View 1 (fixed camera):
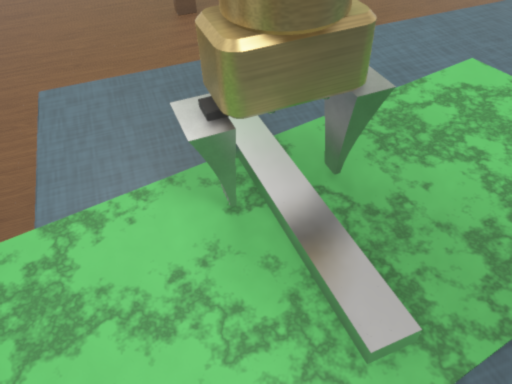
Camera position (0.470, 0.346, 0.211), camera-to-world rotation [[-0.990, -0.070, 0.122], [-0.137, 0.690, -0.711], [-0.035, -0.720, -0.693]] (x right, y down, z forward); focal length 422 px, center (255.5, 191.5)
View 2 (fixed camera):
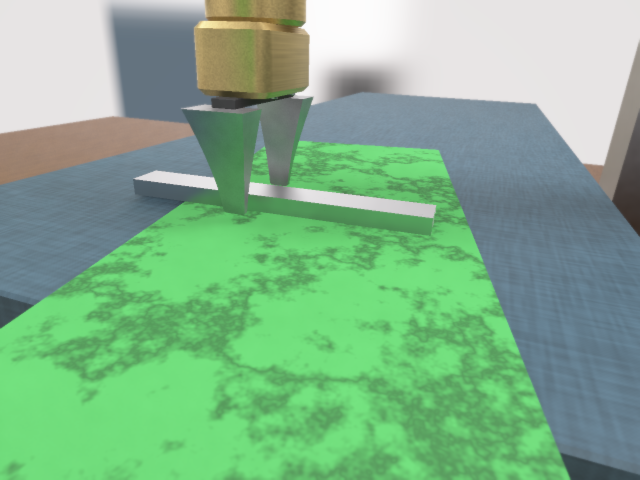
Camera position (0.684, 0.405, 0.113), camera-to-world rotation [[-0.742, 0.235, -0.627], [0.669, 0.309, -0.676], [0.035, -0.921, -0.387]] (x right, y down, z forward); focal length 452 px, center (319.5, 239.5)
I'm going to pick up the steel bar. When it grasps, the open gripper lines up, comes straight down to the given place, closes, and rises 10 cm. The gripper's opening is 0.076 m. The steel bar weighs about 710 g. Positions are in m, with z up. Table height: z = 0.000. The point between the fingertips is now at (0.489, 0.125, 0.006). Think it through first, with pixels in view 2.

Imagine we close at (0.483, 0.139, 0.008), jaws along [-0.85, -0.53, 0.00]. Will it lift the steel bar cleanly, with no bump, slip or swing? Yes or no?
Open fingertips: (257, 212) and (293, 185)
Their height above the table: 0.008 m
Way in: clear.
The fingers overlap it by 0.005 m from their tips.
Width at the pads: 0.030 m
Once gripped, the pads press on it head-on.
Weight: about 710 g
Center of mass: (276, 199), 0.000 m horizontally from the middle of where it's gripped
The pads can hold that.
Answer: Yes
